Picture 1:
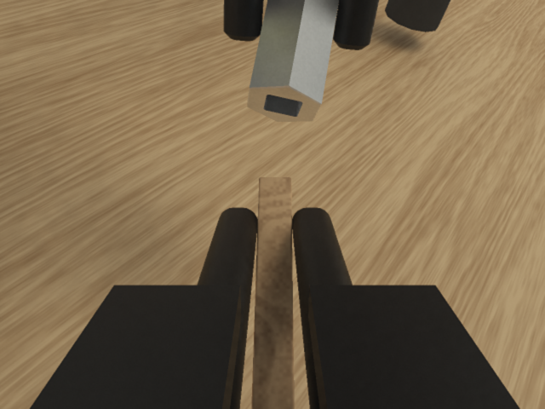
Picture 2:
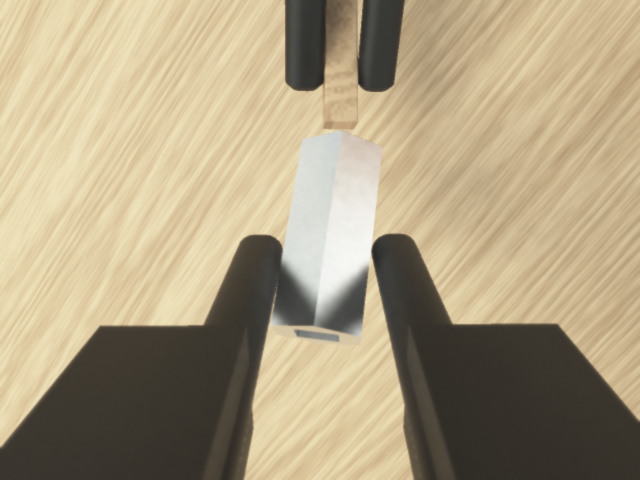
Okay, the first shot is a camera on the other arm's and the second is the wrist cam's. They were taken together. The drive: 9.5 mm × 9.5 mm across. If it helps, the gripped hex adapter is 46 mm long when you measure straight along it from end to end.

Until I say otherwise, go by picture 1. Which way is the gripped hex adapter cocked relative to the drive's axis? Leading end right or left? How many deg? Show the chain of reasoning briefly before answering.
Leading end at (282, 106)
30 mm back along its center line: (300, 12)
If it were straight, that would be at (282, 34)
The difference has a component of 16.8 px right
At about 3.33 px/mm, that's 16.8 / 3.33 = 5.0 mm
Its rear end leans asin(5.0 / 30) = 10° that way, so its leading end points left
Final answer: left, 10°
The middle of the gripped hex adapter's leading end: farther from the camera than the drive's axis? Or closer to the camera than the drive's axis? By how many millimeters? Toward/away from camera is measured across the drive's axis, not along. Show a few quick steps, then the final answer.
Picture 1: leading end at (282, 106), drive at (275, 186)
Picture 2: leading end at (342, 153), drive at (340, 125)
Let g be the gap along the axis, d the offset away from picture 1's camera, and s the offset to the right in picture 1
s ≈ 2.0 mm
In picture 1 it looks 22.1 mm out along the axis: 0.83 g - 0.56 d = 22.1
In picture 2 it looks 6.9 mm out along the axis: 0.97 g + 0.24 d - 0.03 s = 6.9
Solving: g = 12.4 mm, d = -21.1 mm
Final answer: closer, 21.1 mm
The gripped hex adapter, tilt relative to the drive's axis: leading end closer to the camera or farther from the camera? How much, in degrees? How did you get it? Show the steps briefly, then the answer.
Leading end at (282, 106)
30 mm back along its center line: (300, 12)
If it were straight, that would be at (282, 34)
The difference has a component of 26.3 px closer to the camera
At about 2.91 px/mm, that's 26.3 / 2.91 = 9.0 mm
Its rear end leans asin(9.0 / 30) = 17° that way, so its leading end points farther from the camera
Final answer: farther, 17°
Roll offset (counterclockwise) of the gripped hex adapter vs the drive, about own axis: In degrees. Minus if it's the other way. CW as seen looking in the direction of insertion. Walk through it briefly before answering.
Across its leading end, its midline runs from (247, 98) to (316, 113)
Matched to the drive, that would run from (247, 101) to (317, 111)
So it's rolled about 9° counterclockwise
Final answer: 9
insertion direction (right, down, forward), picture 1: [-0.01, 0.85, -0.52]
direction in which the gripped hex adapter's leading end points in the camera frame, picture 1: [-0.18, 0.96, -0.23]
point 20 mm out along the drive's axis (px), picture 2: (340, 193)
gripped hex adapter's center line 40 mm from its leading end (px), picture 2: (320, 308)
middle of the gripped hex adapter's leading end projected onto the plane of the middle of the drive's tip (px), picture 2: (342, 105)
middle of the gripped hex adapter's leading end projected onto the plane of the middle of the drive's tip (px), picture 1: (282, 140)
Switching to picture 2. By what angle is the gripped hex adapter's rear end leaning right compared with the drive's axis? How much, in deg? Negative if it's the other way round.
-7
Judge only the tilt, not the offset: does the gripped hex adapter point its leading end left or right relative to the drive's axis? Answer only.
right
